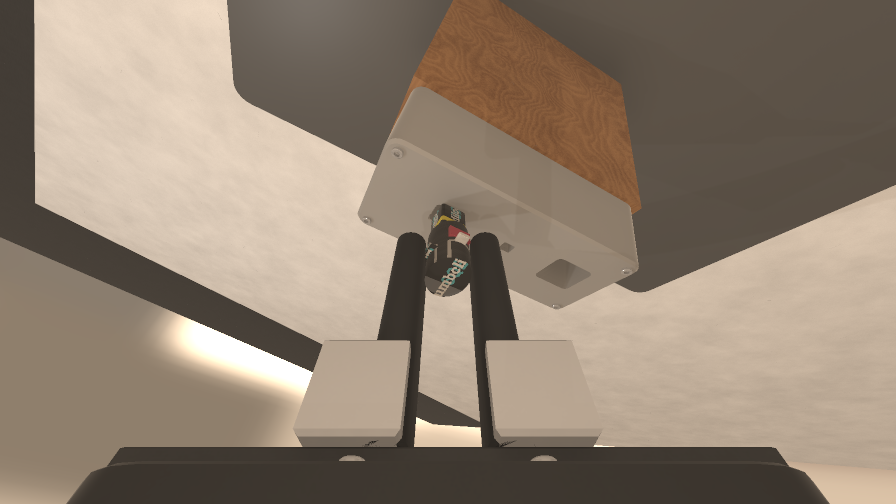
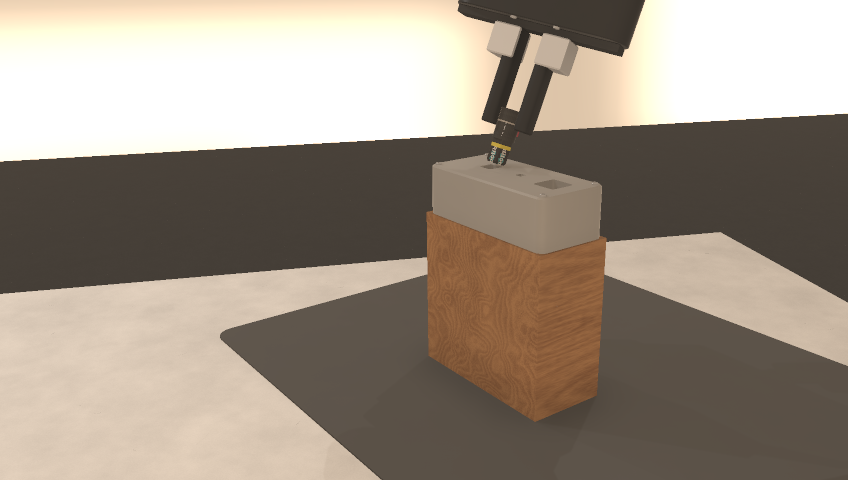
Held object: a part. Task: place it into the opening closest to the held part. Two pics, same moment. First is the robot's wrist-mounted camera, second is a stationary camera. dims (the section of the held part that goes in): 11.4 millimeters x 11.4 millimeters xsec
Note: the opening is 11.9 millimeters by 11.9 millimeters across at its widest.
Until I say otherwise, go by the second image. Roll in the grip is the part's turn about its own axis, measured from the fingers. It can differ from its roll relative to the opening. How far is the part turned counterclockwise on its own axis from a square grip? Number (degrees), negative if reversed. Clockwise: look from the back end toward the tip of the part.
-28.8
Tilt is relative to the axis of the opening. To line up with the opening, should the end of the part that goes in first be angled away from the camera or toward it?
away
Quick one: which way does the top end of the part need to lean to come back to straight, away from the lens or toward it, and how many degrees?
Toward the lens, 11.7°
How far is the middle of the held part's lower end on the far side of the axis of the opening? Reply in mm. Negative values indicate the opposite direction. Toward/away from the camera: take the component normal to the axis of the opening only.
2.6
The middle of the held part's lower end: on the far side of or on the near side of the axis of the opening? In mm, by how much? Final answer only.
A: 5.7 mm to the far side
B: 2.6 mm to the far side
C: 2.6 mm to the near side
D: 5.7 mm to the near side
B
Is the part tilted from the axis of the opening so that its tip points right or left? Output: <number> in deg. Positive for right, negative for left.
-17.4
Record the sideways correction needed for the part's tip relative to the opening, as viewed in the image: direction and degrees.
Right, 17.4°
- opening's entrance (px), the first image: (444, 217)
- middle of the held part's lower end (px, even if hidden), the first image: (448, 215)
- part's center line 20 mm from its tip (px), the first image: (448, 241)
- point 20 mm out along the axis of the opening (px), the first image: (434, 252)
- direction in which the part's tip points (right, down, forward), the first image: [0.00, -0.60, 0.80]
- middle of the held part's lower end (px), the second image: (495, 163)
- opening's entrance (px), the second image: (491, 166)
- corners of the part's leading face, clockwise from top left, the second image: (487, 160), (496, 163), (503, 166), (494, 163)
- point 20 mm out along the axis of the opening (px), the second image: (491, 140)
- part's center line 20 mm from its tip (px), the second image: (503, 138)
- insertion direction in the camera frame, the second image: [0.01, 0.95, 0.32]
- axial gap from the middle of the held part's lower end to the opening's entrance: 2.0 mm
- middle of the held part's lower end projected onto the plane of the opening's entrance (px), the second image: (495, 165)
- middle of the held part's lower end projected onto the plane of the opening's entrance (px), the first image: (448, 212)
